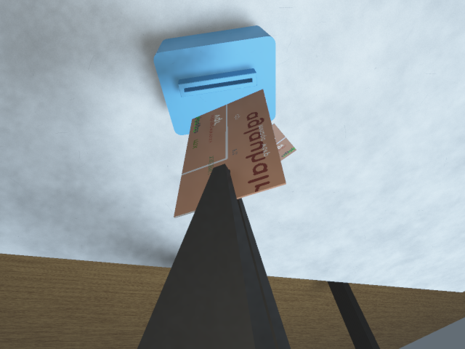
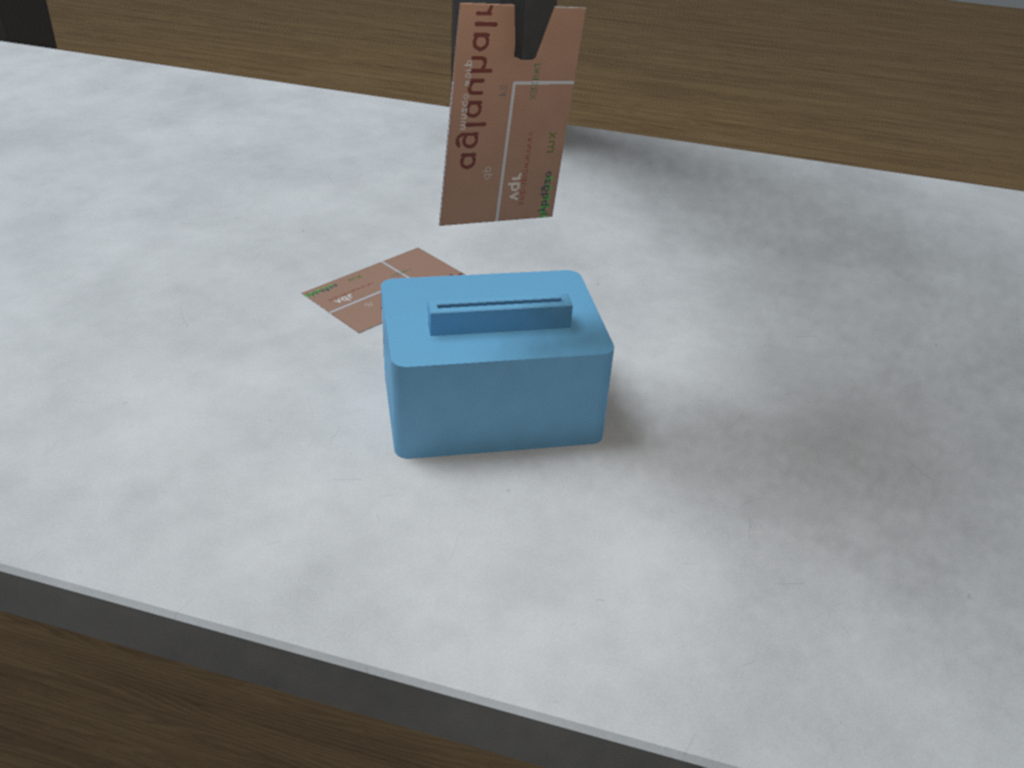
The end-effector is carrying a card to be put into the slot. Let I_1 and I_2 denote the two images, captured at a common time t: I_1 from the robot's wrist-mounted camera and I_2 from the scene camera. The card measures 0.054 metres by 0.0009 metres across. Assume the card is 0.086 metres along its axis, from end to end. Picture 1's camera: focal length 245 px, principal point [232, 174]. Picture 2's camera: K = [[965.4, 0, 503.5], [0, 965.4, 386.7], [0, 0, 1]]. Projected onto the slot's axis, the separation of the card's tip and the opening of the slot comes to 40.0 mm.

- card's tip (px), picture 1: [226, 105]
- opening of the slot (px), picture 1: [218, 85]
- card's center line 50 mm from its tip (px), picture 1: [226, 150]
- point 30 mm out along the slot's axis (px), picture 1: [220, 99]
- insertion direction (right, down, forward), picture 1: [-0.11, -0.63, 0.77]
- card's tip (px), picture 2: [497, 221]
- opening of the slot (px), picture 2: [500, 302]
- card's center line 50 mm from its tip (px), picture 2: [512, 101]
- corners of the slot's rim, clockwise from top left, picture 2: [437, 304], [561, 297], [563, 301], [437, 308]
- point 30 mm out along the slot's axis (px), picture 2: [503, 242]
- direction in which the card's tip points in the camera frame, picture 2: [-0.12, 0.85, 0.51]
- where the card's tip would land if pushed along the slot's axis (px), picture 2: [493, 303]
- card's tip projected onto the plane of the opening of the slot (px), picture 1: [221, 84]

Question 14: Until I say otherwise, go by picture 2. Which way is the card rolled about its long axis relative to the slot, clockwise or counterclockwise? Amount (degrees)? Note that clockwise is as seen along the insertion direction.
counterclockwise, 18°

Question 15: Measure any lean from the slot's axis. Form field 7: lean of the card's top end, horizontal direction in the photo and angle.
Right, 5°

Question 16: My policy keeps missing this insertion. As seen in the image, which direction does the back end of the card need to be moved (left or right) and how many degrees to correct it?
Left, 5 degrees

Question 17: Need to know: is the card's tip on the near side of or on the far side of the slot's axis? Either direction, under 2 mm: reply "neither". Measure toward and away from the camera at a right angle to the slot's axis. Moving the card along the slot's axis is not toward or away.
neither

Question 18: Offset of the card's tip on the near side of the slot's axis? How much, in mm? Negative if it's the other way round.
0.6

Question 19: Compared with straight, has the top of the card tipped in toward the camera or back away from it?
It has tipped 5 degrees back away from the camera.

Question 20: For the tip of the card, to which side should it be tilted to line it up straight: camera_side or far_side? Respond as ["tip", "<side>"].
["tip", "far_side"]

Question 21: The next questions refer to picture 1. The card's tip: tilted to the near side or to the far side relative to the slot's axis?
near side

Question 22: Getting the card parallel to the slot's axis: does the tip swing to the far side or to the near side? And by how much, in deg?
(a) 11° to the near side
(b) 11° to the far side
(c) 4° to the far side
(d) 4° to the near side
c
